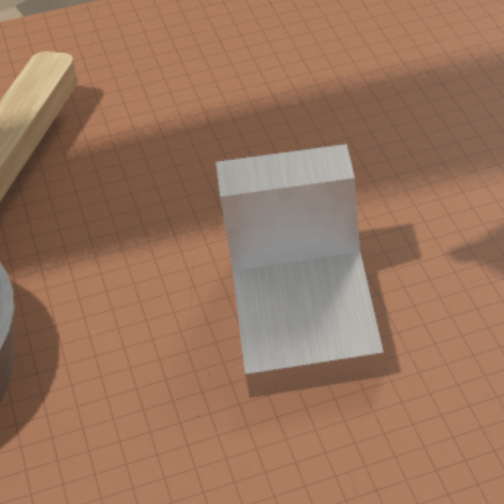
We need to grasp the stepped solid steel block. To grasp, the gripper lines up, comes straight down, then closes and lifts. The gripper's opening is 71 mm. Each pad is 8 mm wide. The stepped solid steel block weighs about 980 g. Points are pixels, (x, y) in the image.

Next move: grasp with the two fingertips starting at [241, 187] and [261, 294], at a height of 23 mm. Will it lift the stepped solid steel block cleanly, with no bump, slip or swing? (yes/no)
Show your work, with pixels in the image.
Way in: clear.
The fingers overlap it by 35 mm from their tips.
Width at the pads: 22 mm
Once gripped, the pads press on it head-on.
Weight: about 980 g
Center of mass: [297, 261], 25 mm horizontally from the middle of where it's gripped
The pads can hold that.
Answer: yes
